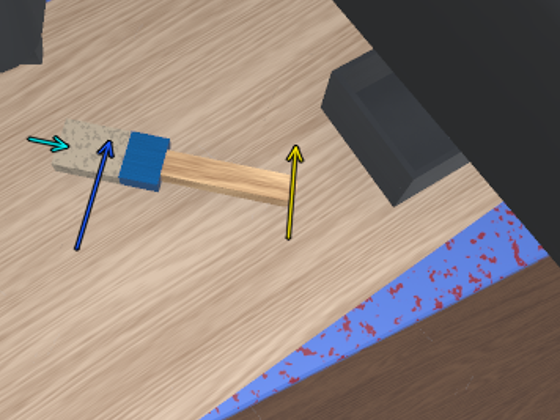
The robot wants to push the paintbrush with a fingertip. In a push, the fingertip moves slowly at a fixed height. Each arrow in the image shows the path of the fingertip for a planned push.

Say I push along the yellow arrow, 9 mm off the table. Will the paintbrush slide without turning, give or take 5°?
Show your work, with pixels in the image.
The push goes from (288, 237) to (295, 147).
In the image, it goes mostly up.
The center of mass is at (162, 165).
The push's line passes right of the center of mass.
Pushing up, right of the center of mass, turns it counterclockwise.
Answer: No
